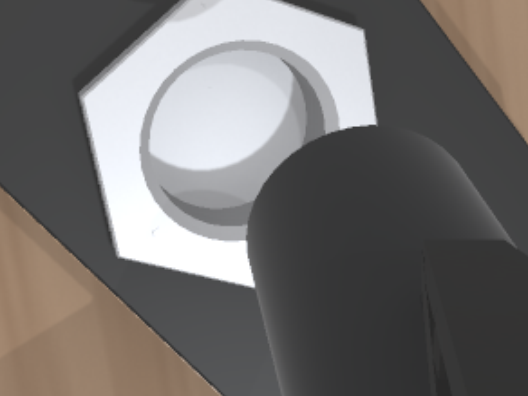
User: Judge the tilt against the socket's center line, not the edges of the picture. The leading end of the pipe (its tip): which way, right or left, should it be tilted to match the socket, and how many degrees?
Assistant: Left, 9.0°
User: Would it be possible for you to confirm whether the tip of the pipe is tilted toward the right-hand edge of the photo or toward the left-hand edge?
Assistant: It is tilted toward the right-hand edge.
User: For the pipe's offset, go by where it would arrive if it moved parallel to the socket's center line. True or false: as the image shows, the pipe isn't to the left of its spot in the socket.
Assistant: True
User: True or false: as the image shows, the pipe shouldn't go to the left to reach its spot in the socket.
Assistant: False
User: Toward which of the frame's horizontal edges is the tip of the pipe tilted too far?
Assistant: Toward the top edge
